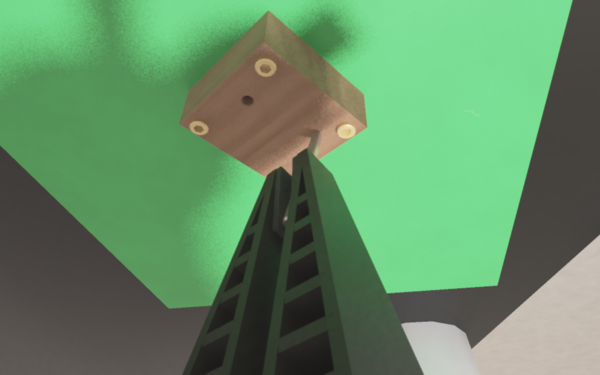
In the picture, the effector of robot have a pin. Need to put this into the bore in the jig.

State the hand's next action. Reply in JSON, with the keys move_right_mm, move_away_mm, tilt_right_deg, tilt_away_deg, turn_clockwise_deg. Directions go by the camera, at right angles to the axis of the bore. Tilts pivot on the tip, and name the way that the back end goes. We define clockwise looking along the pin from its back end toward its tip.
{"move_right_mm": -25.6, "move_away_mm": -12.3, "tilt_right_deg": 9, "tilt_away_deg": 21, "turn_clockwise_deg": 0}
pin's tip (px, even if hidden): (317, 136)
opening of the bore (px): (247, 101)
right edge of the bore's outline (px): (253, 101)
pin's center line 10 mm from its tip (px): (313, 147)
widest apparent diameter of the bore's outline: 13 px
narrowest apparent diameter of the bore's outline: 10 px
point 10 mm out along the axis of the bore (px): (244, 120)
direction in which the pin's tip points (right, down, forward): [0.15, -0.48, 0.86]
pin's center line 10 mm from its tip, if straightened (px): (317, 156)
